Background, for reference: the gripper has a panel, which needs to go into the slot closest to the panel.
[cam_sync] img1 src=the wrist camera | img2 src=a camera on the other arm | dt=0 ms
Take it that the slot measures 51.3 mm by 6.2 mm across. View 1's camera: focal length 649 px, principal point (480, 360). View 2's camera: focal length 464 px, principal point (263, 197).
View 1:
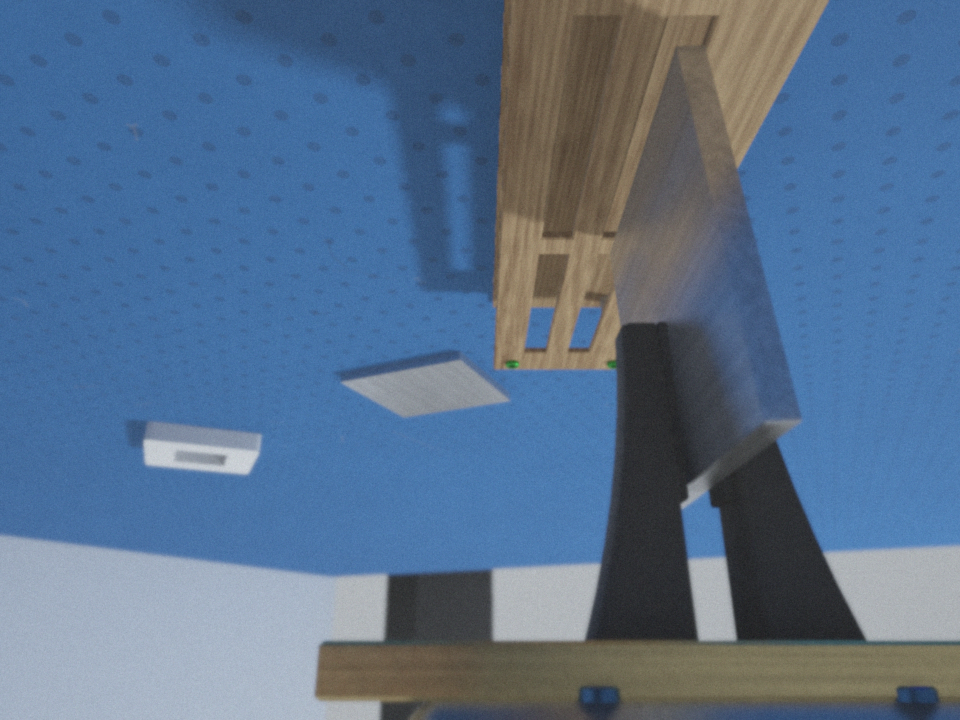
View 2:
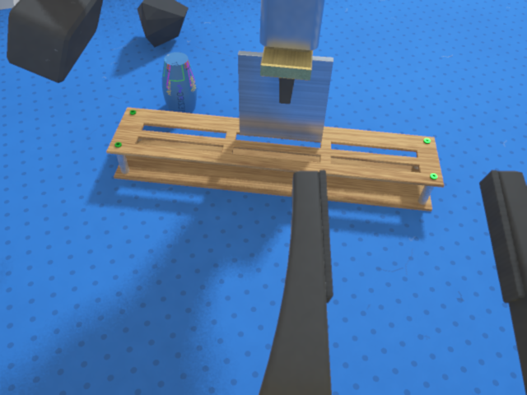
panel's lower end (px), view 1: (647, 169)
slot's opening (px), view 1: (647, 151)
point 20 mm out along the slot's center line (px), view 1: (660, 253)
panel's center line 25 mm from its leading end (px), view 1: (671, 298)
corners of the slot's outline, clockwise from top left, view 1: (669, 17), (717, 17), (632, 238), (602, 238)
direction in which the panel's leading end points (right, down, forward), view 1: [-0.04, -0.91, 0.42]
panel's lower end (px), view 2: (280, 136)
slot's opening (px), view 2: (278, 139)
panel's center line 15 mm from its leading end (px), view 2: (281, 116)
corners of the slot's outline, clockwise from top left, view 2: (236, 132), (320, 140), (320, 147), (235, 139)
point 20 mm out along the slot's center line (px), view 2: (280, 113)
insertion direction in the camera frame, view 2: [-0.04, 0.65, 0.76]
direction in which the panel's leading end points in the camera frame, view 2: [-0.02, 0.68, 0.73]
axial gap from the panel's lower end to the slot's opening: 3 mm
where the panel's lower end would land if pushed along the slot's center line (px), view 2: (280, 139)
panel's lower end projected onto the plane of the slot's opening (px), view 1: (645, 157)
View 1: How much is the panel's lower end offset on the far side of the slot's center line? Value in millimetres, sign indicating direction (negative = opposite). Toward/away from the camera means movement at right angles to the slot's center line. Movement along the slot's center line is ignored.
1
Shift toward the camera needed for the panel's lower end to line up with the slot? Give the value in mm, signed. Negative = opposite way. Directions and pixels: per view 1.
1
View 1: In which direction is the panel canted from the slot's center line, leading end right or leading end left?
left
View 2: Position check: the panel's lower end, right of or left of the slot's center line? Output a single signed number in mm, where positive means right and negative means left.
1
